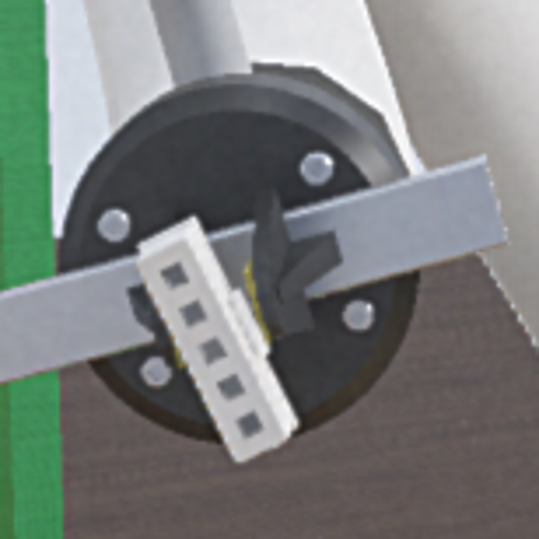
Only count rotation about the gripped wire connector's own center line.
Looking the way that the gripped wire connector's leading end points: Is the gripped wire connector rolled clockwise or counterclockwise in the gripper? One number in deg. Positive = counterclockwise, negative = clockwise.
-10.6

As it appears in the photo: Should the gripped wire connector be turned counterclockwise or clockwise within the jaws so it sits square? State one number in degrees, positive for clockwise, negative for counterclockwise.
+10.6
